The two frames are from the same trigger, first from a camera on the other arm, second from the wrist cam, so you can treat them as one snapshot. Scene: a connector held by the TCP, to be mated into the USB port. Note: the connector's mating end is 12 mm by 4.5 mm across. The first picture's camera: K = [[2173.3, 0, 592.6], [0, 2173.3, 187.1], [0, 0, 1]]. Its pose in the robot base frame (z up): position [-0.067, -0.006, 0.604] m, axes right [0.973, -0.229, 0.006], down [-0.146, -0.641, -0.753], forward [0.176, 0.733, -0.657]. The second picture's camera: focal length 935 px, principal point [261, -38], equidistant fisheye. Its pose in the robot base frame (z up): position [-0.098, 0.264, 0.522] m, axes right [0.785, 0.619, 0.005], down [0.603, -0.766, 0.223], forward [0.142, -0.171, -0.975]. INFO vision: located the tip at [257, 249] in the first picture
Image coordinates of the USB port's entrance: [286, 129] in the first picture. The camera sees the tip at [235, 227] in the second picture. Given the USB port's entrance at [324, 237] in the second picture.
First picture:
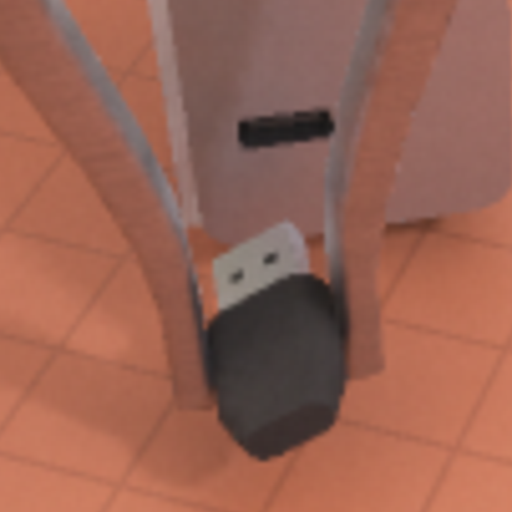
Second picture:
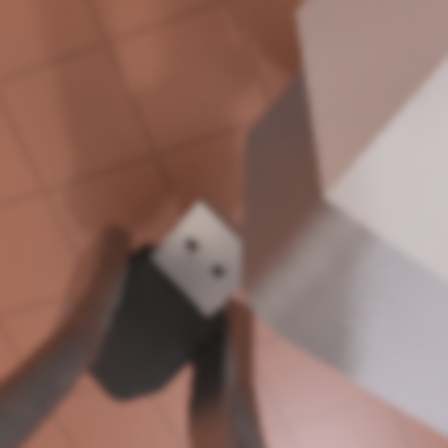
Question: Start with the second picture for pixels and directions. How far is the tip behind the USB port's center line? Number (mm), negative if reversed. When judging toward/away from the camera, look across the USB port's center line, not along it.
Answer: 8.2

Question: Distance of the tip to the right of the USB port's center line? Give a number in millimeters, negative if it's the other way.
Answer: -9.6

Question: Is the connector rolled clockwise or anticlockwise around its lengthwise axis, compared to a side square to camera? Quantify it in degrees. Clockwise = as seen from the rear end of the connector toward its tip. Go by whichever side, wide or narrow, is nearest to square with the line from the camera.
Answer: Anticlockwise, 8°

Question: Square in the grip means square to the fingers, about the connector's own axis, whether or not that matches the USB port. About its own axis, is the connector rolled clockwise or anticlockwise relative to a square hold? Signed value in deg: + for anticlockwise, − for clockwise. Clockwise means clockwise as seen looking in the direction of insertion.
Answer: 26

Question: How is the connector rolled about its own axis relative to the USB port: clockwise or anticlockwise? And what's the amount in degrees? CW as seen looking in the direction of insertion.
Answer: Anticlockwise, 26°

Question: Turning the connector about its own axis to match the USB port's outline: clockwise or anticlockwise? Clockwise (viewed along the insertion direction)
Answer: Clockwise

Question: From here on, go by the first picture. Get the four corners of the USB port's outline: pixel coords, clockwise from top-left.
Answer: [236, 120], [332, 107], [334, 137], [240, 150]

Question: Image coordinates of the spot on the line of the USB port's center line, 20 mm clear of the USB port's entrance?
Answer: [305, 226]

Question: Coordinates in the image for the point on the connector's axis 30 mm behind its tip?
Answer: [285, 410]

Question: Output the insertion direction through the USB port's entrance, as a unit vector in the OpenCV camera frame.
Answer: [-0.23, -0.64, 0.73]

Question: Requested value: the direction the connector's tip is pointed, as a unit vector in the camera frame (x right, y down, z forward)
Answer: [-0.23, -0.64, 0.73]

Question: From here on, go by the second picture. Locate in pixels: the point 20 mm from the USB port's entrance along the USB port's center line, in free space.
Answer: [228, 337]

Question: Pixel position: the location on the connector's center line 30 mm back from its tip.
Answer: [114, 358]

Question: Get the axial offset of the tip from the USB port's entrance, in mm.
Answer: 10.7 mm

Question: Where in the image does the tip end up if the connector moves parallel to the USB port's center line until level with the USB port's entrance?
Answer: [284, 173]

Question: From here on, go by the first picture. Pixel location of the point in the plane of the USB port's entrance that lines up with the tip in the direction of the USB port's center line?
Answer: [248, 197]
